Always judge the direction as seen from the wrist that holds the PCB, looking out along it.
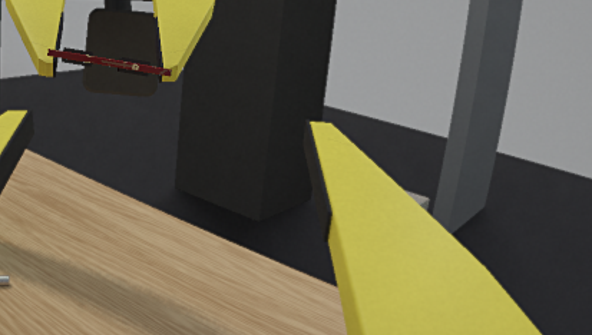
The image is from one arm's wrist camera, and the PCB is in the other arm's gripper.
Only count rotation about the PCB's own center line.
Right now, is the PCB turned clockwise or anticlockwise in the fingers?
Anticlockwise
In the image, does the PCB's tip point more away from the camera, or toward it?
Toward
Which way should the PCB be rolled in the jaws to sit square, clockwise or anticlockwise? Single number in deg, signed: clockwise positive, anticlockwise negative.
7
